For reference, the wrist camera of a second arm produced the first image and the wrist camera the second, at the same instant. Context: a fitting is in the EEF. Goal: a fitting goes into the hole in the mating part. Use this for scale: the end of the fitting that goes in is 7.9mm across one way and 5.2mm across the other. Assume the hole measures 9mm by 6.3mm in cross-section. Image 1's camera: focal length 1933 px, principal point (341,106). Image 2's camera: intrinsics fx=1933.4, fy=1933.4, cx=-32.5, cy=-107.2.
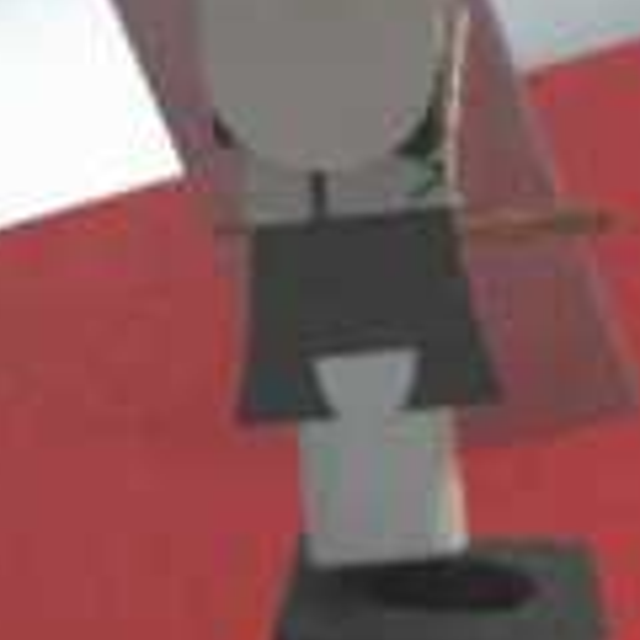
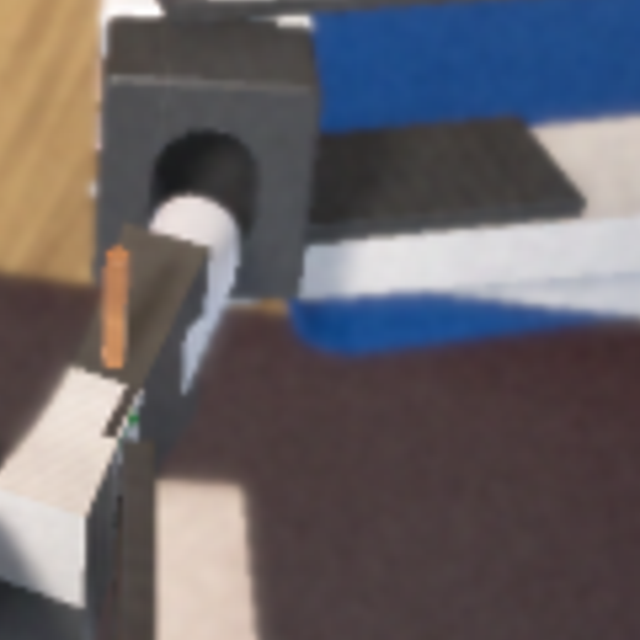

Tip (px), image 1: (388,555)
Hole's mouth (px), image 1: (443,583)
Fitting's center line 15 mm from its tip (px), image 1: (358,258)
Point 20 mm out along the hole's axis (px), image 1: (456,193)
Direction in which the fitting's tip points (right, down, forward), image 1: [0.10, 0.98, -0.16]
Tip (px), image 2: (198,243)
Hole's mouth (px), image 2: (204,194)
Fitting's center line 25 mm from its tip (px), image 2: (50,556)
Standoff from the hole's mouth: 1.2 mm
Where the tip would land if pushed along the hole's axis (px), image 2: (197,231)
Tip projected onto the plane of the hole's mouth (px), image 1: (388,578)
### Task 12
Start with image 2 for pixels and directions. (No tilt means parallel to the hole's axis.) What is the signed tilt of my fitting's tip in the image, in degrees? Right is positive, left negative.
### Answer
19°
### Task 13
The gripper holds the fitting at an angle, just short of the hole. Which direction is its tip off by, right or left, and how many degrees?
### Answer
Right, 19 degrees
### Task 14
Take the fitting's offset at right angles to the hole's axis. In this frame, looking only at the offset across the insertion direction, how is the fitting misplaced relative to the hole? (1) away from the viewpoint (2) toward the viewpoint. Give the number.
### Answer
1
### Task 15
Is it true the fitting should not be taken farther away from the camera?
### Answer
Yes
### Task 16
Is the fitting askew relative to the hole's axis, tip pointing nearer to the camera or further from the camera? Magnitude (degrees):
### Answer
Nearer, 7 degrees
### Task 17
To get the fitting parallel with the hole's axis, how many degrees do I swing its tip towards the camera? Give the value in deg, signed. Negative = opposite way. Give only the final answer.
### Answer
-7
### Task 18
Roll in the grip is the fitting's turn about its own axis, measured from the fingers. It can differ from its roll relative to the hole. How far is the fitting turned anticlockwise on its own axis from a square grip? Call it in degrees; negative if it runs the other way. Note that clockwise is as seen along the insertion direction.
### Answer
1
